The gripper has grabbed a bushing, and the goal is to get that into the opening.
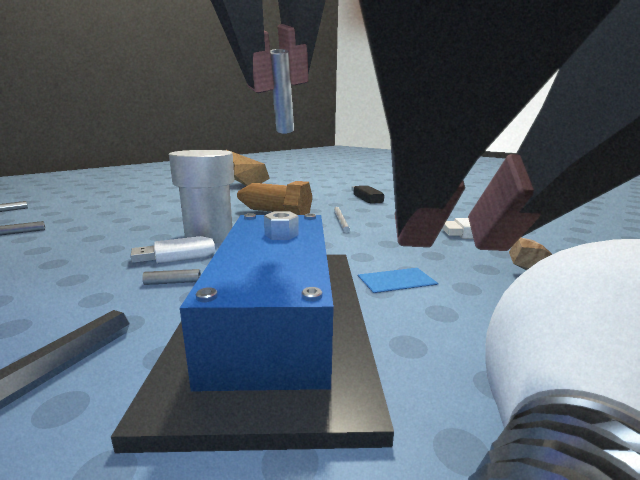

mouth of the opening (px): [281, 215]
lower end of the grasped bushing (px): [285, 129]
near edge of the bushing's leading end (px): [285, 133]
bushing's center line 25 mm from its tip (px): [278, 53]
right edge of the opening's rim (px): [289, 214]
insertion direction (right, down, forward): [-0.01, 0.94, 0.33]
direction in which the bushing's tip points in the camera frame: [0.02, 0.76, 0.65]
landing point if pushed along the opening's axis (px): [287, 218]

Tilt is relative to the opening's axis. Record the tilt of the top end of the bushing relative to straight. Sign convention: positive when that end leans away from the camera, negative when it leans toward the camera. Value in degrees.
-21°

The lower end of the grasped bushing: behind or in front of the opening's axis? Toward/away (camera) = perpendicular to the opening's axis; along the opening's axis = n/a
in front

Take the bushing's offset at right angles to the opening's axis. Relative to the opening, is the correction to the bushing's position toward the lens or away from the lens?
Away from the lens

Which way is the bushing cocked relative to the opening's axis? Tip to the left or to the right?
right

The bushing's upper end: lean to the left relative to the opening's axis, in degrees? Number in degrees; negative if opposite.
4
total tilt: 21 degrees
